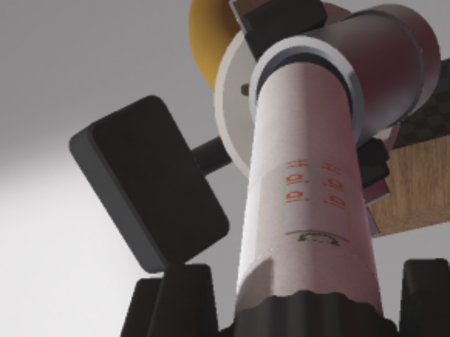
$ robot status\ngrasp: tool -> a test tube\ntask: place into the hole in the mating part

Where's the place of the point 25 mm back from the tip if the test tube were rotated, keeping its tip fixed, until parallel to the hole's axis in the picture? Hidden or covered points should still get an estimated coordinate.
(262, 130)
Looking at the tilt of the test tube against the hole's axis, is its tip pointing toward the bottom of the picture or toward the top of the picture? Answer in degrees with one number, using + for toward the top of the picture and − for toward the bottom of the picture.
17.4
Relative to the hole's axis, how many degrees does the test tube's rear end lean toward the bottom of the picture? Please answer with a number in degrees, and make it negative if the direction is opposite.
17.4
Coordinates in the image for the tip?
(303, 109)
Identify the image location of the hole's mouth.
(305, 106)
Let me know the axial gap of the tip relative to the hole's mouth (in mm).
10.8
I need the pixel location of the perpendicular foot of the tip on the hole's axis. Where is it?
(289, 114)
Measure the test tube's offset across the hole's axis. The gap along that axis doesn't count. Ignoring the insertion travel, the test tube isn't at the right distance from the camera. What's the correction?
Move it farther from the camera.
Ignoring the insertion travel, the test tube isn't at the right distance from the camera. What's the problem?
It's too close to the camera.
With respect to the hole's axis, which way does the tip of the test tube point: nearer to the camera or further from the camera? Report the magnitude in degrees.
18.2° further
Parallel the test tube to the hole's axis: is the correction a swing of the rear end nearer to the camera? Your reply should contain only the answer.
No
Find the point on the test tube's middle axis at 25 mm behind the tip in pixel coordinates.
(304, 145)
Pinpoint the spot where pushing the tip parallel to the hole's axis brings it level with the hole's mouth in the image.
(318, 101)
